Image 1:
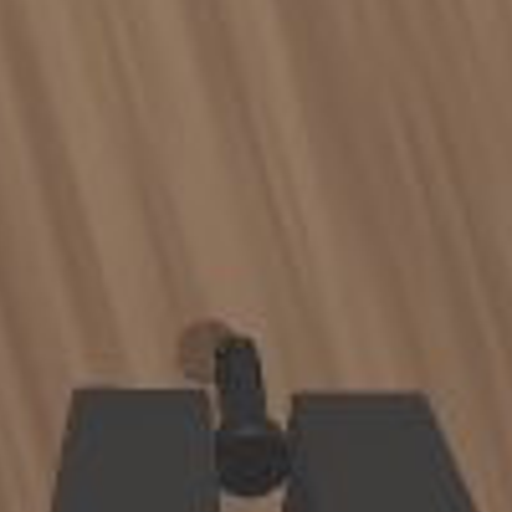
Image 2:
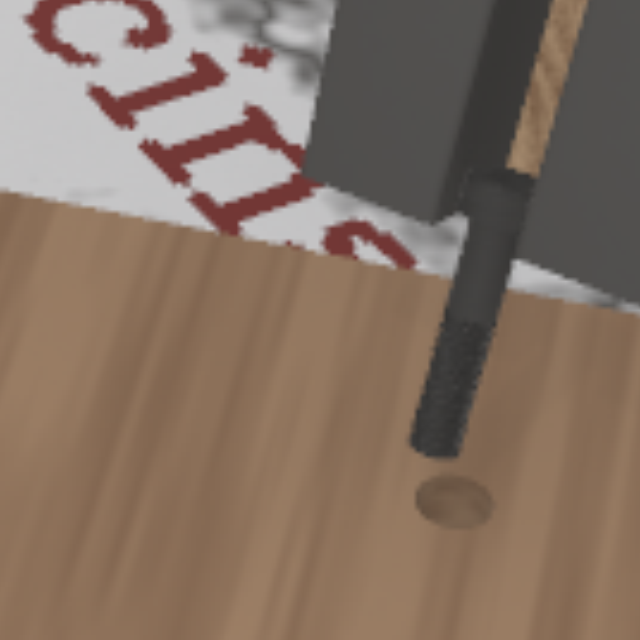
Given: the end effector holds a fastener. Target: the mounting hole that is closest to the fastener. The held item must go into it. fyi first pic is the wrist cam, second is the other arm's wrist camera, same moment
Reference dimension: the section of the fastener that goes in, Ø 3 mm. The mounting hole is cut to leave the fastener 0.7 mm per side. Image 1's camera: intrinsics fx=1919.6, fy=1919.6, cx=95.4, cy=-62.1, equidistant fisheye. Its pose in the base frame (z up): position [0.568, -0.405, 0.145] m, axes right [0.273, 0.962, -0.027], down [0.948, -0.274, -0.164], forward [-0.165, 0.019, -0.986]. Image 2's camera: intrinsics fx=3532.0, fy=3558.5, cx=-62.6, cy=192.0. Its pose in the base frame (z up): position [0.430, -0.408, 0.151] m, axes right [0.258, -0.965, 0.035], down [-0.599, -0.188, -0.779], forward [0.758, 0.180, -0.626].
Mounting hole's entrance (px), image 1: (208, 352)
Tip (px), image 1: (236, 354)
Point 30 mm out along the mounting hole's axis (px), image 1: (226, 381)
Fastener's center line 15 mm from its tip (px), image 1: (249, 457)
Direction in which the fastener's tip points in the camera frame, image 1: [0.02, -0.19, 0.98]
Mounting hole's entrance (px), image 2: (454, 501)
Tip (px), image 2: (433, 448)
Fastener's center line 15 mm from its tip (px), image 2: (504, 196)
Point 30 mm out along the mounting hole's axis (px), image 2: (529, 64)
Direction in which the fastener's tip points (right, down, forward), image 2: [-0.21, 0.92, 0.34]
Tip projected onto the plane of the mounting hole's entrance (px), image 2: (426, 490)
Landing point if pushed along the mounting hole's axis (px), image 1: (233, 352)

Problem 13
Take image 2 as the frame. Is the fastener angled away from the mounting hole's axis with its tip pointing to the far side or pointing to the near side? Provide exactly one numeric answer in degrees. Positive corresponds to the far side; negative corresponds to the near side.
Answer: -20

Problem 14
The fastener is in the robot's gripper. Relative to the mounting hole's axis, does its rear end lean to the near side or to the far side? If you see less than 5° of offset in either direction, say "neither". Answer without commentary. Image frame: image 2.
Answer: Far side

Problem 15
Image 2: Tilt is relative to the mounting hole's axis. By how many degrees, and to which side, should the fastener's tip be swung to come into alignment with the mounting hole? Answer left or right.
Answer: 6 degrees, right

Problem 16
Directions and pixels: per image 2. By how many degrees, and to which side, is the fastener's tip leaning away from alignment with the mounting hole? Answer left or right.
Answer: 6 degrees, left

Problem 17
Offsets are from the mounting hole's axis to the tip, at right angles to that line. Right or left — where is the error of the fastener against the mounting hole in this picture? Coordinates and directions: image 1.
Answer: Right

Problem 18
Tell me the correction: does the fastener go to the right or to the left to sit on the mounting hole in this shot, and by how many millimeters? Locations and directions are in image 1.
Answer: To the left, 2 millimeters
